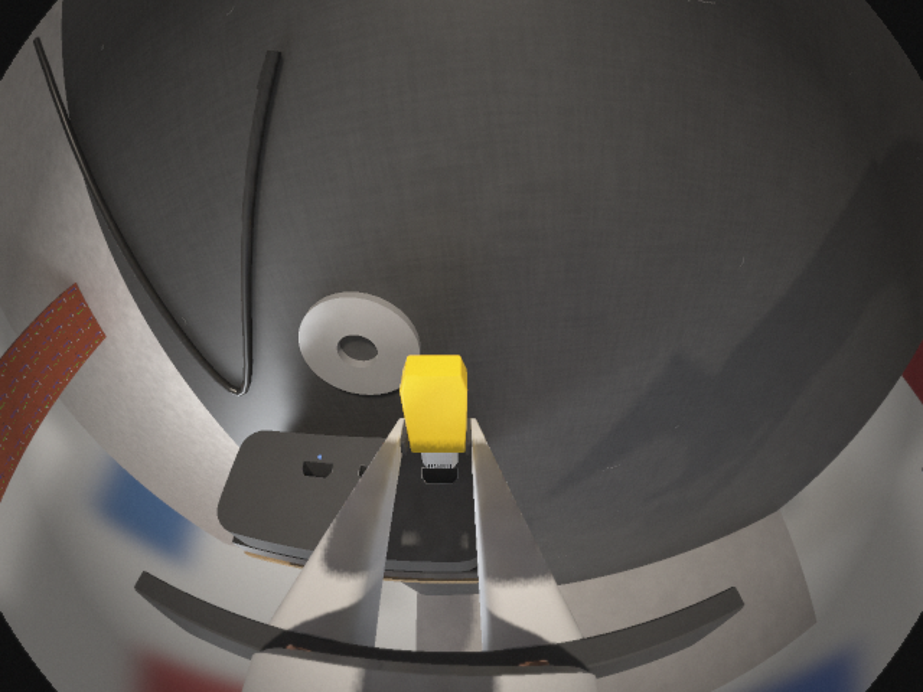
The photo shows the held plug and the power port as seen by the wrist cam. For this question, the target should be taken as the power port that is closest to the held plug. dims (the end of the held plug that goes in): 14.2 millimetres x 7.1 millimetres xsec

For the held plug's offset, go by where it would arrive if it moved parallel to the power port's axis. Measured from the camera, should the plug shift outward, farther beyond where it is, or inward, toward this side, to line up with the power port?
Inward

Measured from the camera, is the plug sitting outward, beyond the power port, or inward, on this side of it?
Outward
